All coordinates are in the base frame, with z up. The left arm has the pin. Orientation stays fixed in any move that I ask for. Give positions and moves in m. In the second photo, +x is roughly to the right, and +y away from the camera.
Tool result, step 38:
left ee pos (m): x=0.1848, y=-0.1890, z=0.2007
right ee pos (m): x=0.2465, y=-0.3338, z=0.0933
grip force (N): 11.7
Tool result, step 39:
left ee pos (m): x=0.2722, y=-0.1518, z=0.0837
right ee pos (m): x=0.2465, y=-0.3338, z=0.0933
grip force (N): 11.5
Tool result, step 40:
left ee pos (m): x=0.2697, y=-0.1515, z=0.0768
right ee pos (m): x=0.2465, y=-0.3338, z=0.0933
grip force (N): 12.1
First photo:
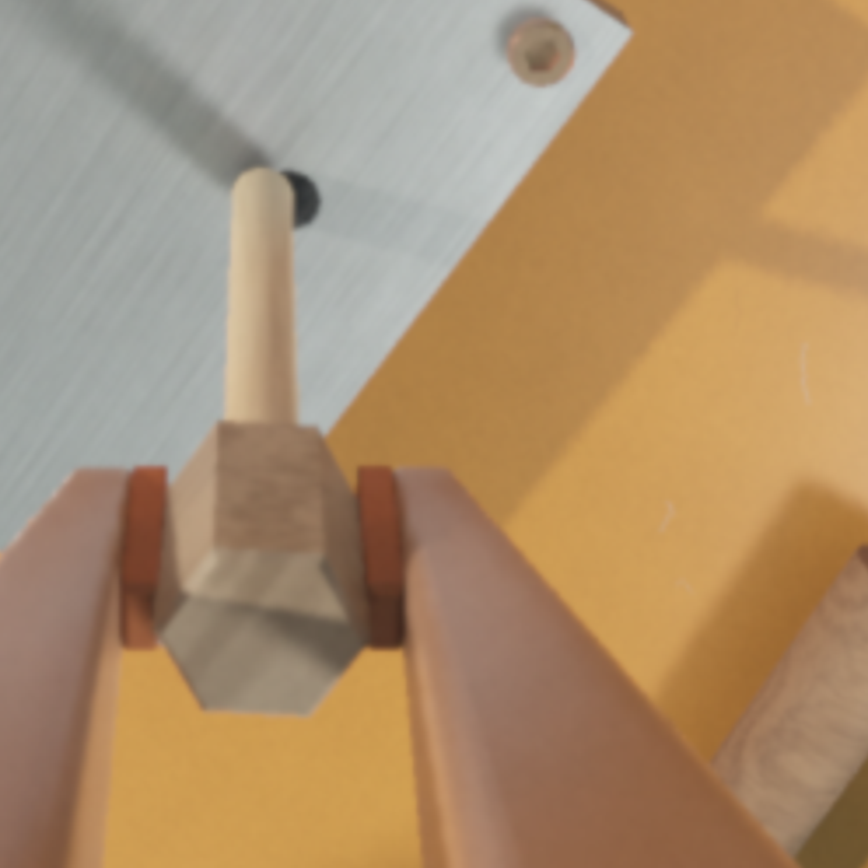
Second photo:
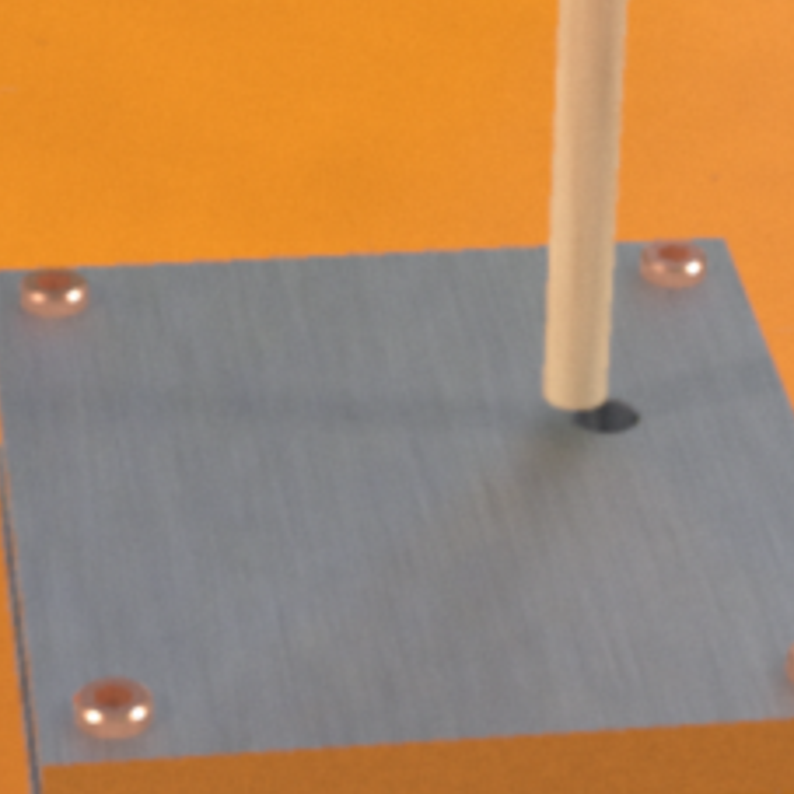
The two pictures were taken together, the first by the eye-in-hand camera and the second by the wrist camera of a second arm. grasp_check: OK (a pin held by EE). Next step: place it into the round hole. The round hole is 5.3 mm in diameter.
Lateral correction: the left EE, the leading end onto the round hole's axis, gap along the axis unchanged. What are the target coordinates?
x=0.2723, y=-0.1512, z=0.0768
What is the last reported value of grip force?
12.1 N
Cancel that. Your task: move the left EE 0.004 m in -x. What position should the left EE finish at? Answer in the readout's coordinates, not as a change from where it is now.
x=0.2657, y=-0.1515, z=0.0768
